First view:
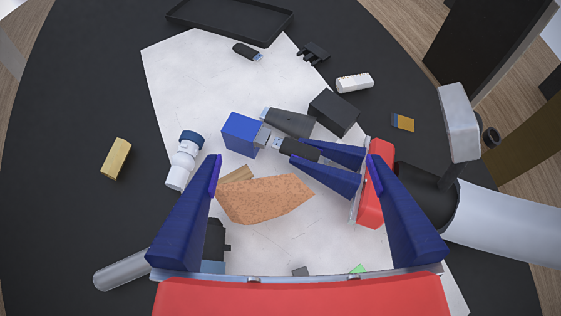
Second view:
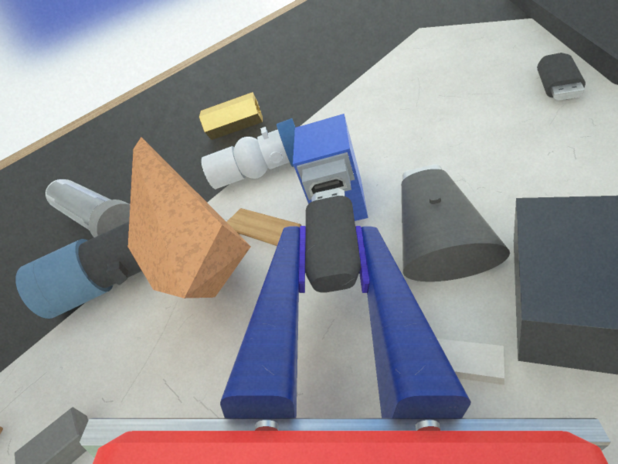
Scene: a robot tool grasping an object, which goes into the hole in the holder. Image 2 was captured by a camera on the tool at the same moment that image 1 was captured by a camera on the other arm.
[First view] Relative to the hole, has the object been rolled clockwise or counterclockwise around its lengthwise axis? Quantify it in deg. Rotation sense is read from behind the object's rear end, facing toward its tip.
2 deg clockwise

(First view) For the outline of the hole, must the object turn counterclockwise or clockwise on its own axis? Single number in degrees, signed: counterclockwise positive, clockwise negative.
2

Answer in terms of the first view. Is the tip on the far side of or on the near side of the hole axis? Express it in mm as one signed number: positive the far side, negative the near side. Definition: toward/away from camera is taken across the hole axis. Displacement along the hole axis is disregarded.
-0.1

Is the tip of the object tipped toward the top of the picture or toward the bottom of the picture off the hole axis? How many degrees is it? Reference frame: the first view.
0 deg

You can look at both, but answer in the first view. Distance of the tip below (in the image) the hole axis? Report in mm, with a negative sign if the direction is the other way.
-0.4
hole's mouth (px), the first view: (267, 139)
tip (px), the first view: (273, 141)
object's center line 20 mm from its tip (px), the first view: (291, 148)
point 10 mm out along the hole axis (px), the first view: (276, 142)
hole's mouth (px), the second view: (326, 185)
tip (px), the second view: (328, 194)
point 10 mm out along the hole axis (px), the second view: (327, 199)
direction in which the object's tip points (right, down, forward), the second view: [0.00, -0.66, 0.75]
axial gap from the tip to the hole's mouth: 6.8 mm
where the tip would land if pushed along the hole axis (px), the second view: (327, 185)
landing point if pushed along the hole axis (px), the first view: (267, 139)
